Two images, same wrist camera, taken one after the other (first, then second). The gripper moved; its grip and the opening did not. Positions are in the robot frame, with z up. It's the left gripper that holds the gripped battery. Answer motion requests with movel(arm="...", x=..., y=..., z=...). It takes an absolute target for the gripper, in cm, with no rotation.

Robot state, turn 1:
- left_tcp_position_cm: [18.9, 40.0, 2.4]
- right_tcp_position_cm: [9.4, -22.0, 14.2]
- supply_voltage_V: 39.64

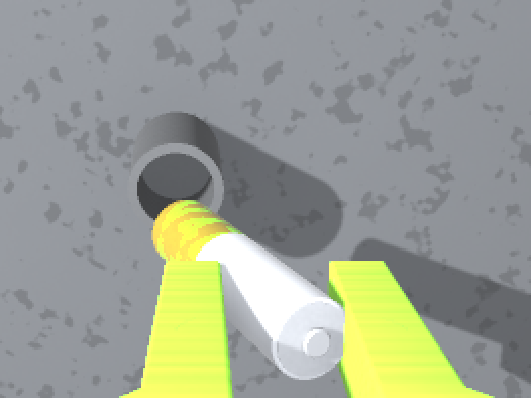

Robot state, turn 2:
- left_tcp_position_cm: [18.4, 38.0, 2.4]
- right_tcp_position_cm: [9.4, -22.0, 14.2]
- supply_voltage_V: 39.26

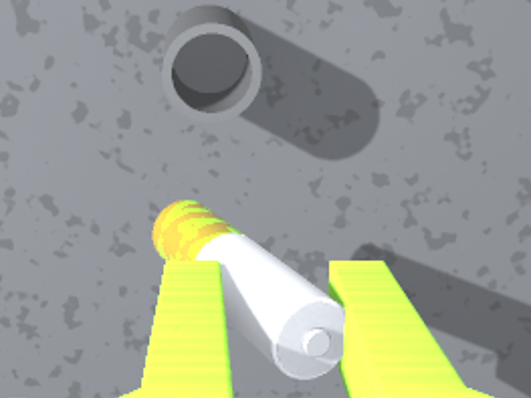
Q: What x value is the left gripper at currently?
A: 18.4 cm
